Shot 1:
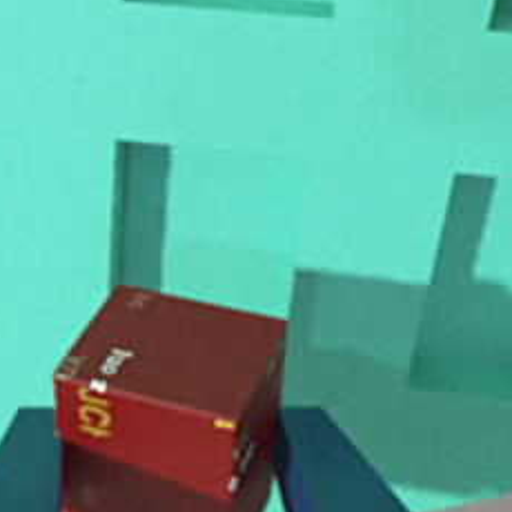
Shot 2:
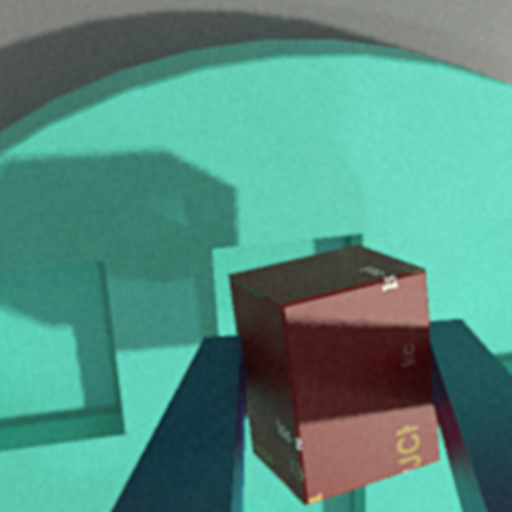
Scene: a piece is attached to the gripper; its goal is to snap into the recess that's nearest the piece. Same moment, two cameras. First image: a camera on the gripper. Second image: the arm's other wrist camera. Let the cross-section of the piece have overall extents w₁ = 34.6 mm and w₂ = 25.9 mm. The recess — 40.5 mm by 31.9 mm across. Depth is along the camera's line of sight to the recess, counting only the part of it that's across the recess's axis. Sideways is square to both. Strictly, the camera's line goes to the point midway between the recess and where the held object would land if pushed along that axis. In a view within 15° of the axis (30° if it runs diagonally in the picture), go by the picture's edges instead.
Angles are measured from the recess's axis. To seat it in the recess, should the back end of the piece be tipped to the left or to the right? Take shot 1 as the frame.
right

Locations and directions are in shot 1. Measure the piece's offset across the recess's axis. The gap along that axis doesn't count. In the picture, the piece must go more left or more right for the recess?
More left

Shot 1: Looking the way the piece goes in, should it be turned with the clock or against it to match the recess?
With it

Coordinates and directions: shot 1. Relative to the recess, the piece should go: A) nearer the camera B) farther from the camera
A

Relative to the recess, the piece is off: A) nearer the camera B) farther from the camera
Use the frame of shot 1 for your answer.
B

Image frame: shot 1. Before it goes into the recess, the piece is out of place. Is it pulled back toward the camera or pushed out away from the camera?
Pushed out

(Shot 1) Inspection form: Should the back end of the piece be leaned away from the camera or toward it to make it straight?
The back end should be leaned 8° toward the camera.

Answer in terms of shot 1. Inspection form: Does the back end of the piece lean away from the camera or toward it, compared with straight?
The back end leans 8° away from the camera.
